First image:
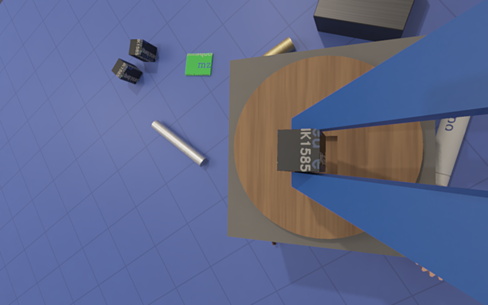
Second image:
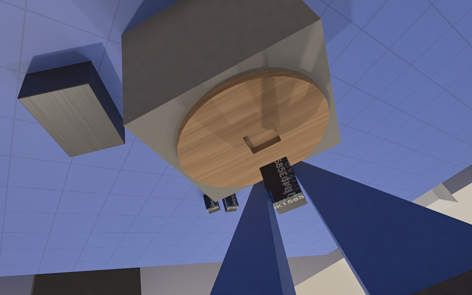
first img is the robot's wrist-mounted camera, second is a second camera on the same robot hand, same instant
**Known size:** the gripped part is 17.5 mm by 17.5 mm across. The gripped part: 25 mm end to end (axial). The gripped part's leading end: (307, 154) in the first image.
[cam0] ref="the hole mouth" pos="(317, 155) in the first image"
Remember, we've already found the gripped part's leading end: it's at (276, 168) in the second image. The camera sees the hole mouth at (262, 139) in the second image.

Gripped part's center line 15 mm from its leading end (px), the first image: (302, 151)
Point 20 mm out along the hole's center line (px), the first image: (312, 154)
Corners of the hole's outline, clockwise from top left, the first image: (298, 136), (337, 135), (337, 174), (298, 173)
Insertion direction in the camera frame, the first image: [0.37, 0.03, 0.93]
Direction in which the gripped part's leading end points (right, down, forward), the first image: [0.36, 0.07, 0.93]
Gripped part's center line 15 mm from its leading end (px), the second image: (284, 189)
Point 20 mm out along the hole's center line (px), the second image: (273, 162)
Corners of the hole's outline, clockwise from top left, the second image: (242, 137), (272, 122), (281, 140), (253, 154)
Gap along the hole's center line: 23.7 mm
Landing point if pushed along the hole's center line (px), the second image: (263, 140)
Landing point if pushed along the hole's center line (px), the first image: (314, 155)
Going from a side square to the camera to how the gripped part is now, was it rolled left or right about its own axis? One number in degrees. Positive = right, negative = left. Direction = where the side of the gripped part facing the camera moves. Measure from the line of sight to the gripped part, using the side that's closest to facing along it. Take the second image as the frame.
-5
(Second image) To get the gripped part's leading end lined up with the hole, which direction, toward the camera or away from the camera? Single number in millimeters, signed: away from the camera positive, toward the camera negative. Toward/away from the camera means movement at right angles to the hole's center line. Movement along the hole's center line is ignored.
-2.0
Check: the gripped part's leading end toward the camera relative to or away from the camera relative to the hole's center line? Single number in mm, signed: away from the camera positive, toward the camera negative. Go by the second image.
+2.0
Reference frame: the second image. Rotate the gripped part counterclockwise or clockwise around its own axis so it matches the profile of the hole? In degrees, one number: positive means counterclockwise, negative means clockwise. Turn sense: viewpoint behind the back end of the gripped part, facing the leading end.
0
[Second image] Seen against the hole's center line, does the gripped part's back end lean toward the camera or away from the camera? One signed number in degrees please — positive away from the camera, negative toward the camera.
0
